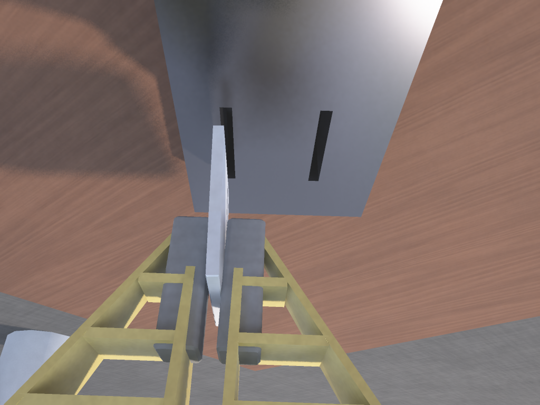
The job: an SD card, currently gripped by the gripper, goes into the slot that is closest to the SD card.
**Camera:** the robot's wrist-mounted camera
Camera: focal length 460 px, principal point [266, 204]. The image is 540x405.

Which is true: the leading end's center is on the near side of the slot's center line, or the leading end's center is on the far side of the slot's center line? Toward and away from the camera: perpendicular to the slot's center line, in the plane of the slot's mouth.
near side
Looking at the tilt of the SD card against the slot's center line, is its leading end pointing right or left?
left
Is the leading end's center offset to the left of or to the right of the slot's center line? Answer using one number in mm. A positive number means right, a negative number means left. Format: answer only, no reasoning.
-1
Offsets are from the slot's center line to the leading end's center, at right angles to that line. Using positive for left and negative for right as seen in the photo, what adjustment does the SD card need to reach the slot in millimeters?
-1 mm
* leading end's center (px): [221, 163]
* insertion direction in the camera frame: [0.02, -0.83, 0.55]
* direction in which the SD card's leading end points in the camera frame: [-0.03, -0.84, 0.55]
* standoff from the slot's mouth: 7 mm
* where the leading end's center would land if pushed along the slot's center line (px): [223, 139]
